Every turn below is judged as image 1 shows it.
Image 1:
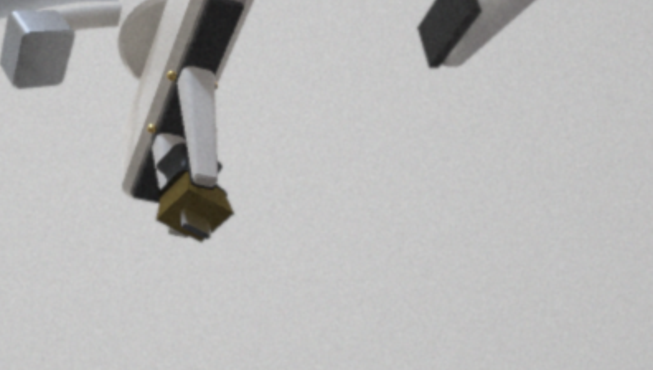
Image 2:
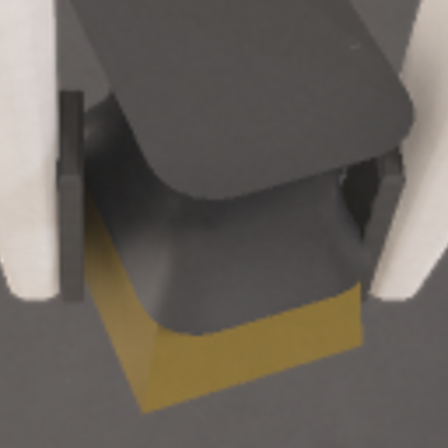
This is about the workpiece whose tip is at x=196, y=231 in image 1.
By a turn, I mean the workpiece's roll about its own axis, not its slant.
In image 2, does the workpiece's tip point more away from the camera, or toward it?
Away
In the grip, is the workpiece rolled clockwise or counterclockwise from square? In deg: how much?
20° clockwise
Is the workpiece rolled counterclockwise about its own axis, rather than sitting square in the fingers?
No
